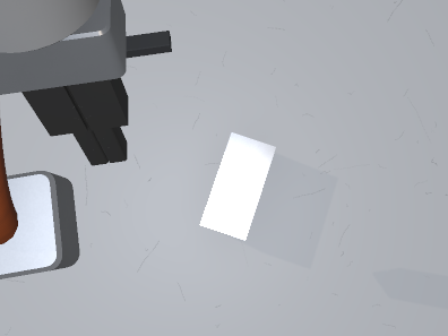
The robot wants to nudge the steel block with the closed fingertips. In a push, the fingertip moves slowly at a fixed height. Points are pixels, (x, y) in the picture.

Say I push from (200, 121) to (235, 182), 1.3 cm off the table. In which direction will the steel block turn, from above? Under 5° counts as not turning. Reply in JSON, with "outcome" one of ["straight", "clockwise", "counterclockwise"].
{"outcome": "clockwise"}
